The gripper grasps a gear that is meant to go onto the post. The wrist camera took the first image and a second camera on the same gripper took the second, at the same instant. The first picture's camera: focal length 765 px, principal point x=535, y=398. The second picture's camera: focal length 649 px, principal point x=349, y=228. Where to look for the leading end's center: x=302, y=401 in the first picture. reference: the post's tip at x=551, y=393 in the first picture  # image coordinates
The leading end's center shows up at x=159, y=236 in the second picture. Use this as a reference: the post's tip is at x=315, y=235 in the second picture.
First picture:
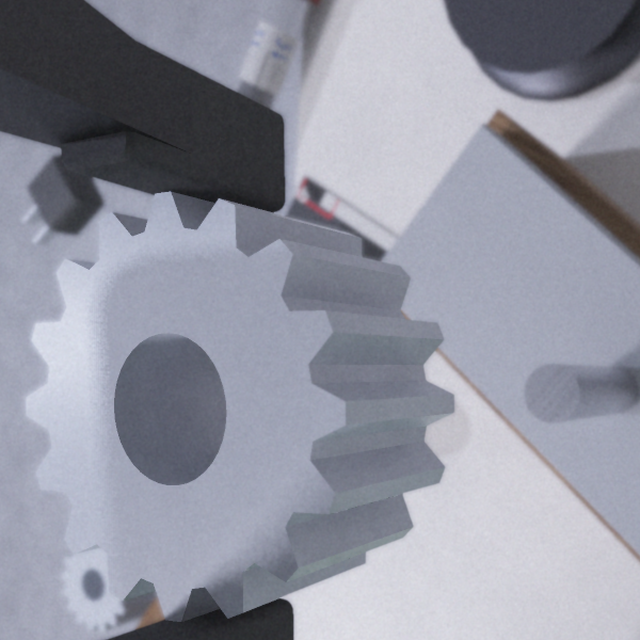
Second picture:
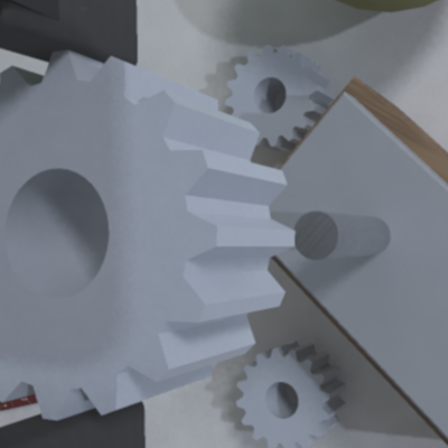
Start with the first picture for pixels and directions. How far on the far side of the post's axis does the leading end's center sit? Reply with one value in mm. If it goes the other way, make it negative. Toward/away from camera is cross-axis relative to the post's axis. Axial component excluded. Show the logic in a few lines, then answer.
The first picture: leading end at x=302, y=401, post at x=551, y=393
The second picture: leading end at x=159, y=236, post at x=315, y=235
Let g be the gap along the axis, d the offset away from the first picture's camera, and s the offset downward in the first picture
s ≈ -0.5 mm
In the first picture it looks 30.8 mm out along the axis: 0.36 g + 0.93 d = 30.8
In the second picture it looks 22.6 mm out along the axis: 0.38 g - 0.92 d + 0.04 s = 22.6
Solving: g = 72.1 mm, d = 5.2 mm
Final answer: 5.2

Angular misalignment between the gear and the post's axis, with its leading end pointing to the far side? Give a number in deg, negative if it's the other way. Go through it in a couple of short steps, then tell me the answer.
If it were straight, the gear would be seen about 39° from end-on
It's seen about 40° from end-on
Its back end leans 40 - 39 = 1° to the far side, so its leading end points to the near side
Final answer: -1

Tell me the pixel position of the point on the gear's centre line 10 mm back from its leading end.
x=242, y=405

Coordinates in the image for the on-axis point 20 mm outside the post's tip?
x=511, y=395

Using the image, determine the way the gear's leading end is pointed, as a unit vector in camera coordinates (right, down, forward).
[0.39, -0.04, 0.92]

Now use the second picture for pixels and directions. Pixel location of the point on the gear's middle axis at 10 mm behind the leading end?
x=113, y=235

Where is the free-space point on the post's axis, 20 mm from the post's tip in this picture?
x=280, y=235

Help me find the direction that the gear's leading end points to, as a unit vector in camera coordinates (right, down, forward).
[0.33, 0.03, 0.94]

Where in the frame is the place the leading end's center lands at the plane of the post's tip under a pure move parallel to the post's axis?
x=334, y=236

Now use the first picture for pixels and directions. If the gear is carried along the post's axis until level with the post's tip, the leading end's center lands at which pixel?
x=528, y=392
